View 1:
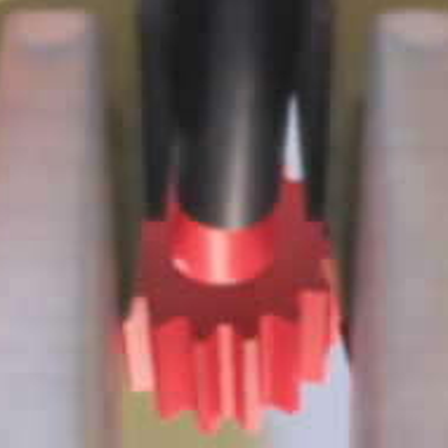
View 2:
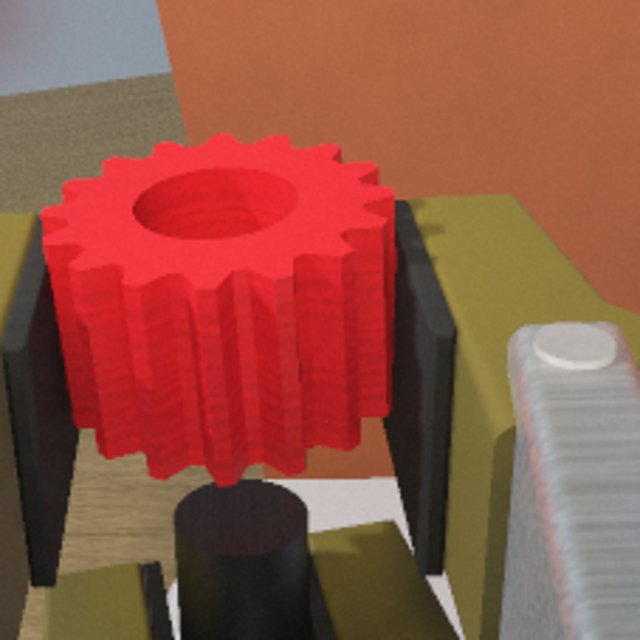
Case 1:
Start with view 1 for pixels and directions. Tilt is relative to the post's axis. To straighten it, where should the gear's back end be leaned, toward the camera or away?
It should be leaned away from the camera.

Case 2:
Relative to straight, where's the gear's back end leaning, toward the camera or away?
It's leaning toward the camera.

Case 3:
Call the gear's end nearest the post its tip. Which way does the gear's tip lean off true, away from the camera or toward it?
Away

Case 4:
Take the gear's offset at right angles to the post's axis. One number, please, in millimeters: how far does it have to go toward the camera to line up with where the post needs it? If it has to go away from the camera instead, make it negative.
+1.7 mm

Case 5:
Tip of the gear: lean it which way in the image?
Right

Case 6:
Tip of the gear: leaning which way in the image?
Left

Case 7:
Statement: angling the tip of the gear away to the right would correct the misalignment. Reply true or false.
true
